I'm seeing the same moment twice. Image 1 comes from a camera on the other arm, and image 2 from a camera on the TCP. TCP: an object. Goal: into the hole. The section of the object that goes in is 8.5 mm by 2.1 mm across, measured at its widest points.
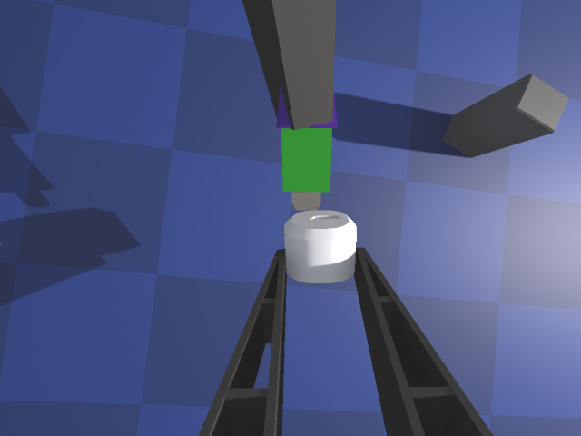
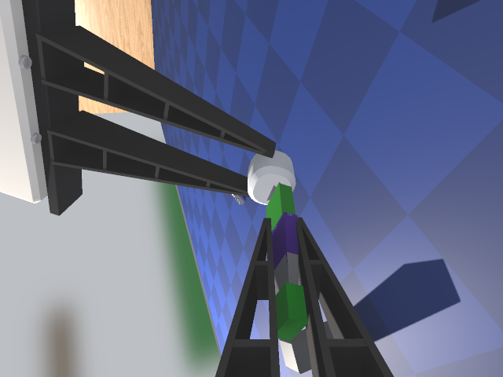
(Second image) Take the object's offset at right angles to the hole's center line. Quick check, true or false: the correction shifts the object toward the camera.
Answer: False

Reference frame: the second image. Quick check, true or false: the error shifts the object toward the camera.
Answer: True

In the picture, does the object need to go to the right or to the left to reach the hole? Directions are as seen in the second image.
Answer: It needs to go to the left.

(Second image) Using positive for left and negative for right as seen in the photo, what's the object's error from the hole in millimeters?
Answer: -2 mm

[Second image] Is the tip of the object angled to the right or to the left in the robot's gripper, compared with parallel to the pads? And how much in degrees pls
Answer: 0 degrees

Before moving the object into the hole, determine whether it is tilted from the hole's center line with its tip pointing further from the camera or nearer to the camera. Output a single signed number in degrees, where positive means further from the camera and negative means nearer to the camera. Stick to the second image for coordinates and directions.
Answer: -1

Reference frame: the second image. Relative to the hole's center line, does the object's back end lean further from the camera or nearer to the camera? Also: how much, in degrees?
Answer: 1 degree further
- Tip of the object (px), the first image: (306, 209)
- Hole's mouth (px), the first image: (325, 217)
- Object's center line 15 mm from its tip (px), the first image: (306, 159)
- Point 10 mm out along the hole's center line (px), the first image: (325, 185)
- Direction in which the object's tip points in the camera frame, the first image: [0.01, 0.93, 0.36]
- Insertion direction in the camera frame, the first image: [0.03, 0.93, 0.36]
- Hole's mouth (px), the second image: (272, 193)
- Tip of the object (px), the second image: (277, 187)
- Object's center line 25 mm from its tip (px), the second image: (281, 231)
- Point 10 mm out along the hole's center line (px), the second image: (274, 208)
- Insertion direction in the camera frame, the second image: [0.00, -0.61, 0.79]
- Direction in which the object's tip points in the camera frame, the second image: [0.02, -0.62, 0.78]
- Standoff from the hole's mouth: 3 mm
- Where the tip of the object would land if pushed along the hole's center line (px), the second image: (277, 183)
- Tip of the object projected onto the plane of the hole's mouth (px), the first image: (306, 217)

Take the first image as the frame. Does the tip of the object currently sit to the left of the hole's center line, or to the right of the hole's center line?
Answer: Left

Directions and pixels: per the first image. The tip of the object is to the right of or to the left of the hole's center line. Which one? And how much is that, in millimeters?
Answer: 6 mm left
